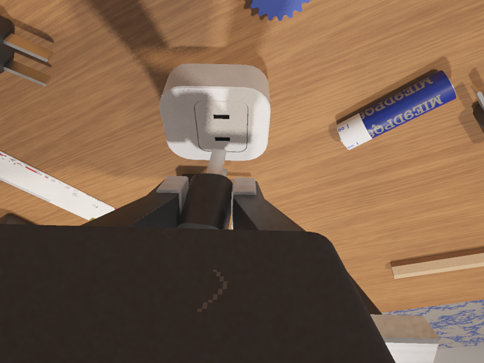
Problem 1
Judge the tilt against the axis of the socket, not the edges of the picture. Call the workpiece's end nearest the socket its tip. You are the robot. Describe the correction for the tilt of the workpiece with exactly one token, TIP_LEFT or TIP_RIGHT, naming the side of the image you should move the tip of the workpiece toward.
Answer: TIP_LEFT
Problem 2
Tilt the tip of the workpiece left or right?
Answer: Left
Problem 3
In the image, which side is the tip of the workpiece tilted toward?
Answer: Right
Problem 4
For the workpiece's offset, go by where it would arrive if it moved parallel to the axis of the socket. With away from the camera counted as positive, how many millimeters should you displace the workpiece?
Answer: -11.3 mm
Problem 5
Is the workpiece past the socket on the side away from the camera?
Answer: Yes
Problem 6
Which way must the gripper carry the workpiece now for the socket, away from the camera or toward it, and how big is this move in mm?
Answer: Toward the camera, 11.3 mm.
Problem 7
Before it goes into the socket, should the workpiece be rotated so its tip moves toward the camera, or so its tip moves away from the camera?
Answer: It should be rotated so its tip moves away from the camera.
